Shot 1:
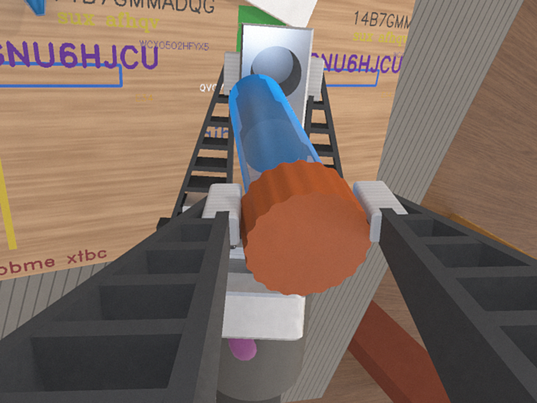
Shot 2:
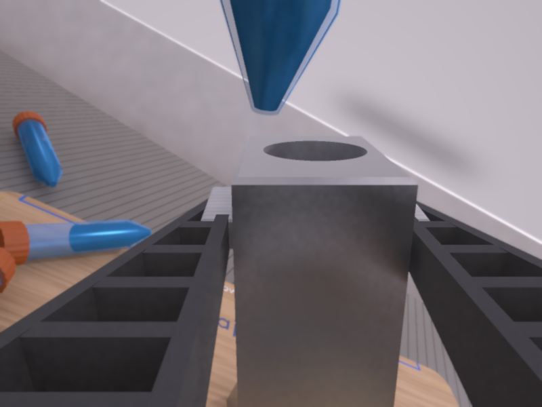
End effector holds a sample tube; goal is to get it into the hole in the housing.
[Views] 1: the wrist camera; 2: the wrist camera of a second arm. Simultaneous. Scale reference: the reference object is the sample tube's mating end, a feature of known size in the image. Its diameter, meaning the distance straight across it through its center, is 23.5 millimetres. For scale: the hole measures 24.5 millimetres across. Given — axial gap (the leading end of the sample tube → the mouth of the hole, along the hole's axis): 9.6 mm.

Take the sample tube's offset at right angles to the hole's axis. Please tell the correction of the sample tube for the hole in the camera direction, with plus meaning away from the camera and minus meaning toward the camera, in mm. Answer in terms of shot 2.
+7 mm

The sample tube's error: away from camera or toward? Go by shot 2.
Toward the camera.

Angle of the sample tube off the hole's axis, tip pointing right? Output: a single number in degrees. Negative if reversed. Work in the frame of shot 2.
-8

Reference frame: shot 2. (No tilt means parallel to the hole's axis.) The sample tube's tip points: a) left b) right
a

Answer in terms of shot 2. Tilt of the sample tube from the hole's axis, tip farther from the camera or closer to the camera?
farther

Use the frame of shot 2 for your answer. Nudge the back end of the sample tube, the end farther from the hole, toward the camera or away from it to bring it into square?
Away from it

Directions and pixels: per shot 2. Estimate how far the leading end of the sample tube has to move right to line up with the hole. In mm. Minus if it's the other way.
11

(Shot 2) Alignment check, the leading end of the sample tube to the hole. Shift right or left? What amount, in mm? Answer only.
right, 11 mm
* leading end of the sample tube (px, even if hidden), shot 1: (250, 87)
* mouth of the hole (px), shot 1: (276, 73)
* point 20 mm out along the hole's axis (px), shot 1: (277, 78)
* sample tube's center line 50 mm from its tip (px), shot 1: (265, 128)
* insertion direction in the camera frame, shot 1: [-0.02, -0.38, 0.92]
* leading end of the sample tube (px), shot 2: (265, 111)
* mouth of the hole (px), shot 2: (314, 149)
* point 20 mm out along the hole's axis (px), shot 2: (317, 60)
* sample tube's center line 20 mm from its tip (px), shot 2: (278, 11)
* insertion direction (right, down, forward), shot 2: [0.00, 0.95, 0.31]
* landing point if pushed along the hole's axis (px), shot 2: (265, 154)
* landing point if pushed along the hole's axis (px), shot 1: (251, 84)
